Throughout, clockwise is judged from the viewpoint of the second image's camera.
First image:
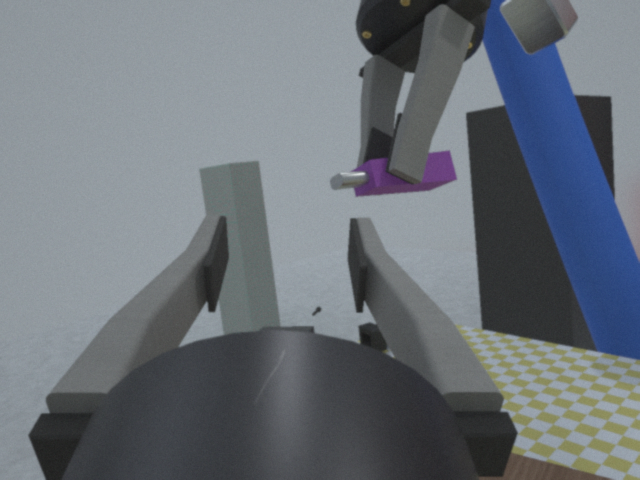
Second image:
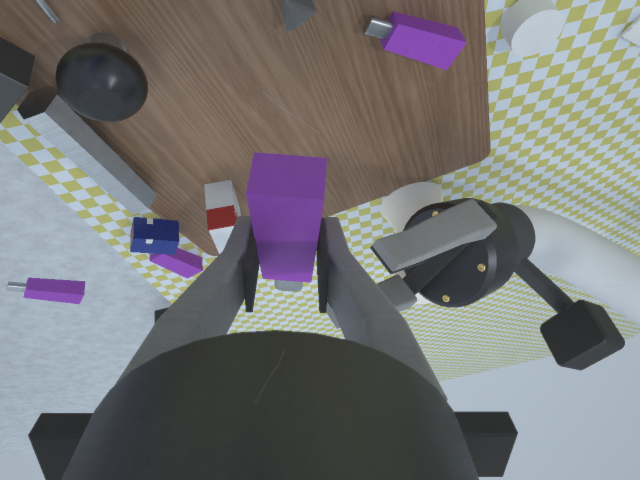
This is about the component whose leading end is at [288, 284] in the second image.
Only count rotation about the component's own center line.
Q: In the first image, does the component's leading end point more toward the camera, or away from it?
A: toward
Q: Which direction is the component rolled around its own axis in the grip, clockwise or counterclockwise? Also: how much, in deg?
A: clockwise, 4°
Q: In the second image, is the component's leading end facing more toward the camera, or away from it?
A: away
